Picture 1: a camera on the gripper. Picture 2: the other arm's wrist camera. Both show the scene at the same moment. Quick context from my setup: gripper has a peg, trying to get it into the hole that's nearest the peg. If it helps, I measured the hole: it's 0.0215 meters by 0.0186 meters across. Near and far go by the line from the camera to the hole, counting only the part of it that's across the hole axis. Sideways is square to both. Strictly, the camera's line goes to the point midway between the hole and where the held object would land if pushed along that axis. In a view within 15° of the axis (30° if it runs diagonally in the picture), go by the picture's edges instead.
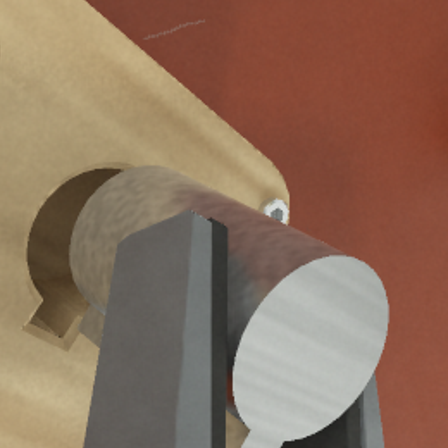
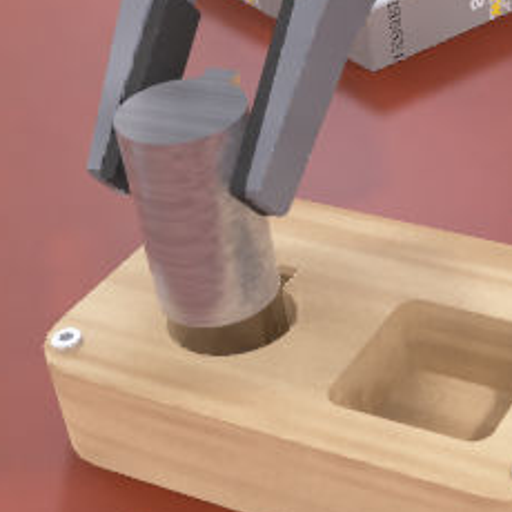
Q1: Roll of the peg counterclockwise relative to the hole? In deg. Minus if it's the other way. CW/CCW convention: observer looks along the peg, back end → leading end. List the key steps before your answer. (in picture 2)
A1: Across its leading end, its midline runs from (166,279) to (272,299)
Matched to the hole, that would run from (169,276) to (270,302)
So it's rolled about 5° counterclockwise
=> 5
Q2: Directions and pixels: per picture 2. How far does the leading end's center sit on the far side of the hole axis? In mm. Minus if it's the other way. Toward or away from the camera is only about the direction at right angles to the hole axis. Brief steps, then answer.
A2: Picture 2: leading end at (219,289), hole at (234,312)
Picture 1: leading end at (142,243), hole at (104,247)
Let g be the gap along the axis, d the offset away from picture 2's camera, and s the offset to the right in picture 2
s ≈ -1.6 mm
In picture 2 it looks 3.8 mm out along the axis: 0.81 g + 0.59 d = 3.8
In picture 1 it looks -2.8 mm across the axis (down is positive): 0.73 d + 0.68 s = -2.8
Solving: g = 6.4 mm, d = -2.3 mm
=> -2.3
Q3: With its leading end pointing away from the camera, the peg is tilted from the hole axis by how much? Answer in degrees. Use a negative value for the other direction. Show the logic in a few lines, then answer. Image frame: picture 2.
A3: If it were straight, the peg would be seen about 55° from end-on
It's seen about 55° from end-on
Its back end leans 55 - 55 = 0°
=> 0
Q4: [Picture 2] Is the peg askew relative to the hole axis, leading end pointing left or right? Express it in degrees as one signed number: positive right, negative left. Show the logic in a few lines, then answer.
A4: Leading end at (219,289)
30 mm back along its center line: (181,112)
If it were straight, that would be at (181,112)
The difference has a component of 0.0 px right
At about 7.5 px/mm, that's 0.0 / 7.5 = 0.0 mm
Its back end leans asin(0.0 / 30) = 0° that way
=> 0
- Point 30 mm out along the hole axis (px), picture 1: (255,348)
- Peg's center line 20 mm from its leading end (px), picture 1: (246,308)
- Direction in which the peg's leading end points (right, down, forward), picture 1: [-0.60, -0.38, 0.70]
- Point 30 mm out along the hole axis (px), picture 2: (199,142)
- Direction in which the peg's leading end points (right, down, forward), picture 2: [0.07, 0.83, 0.56]
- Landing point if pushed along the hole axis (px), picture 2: (226,323)
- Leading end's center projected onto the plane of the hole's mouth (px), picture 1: (114,226)
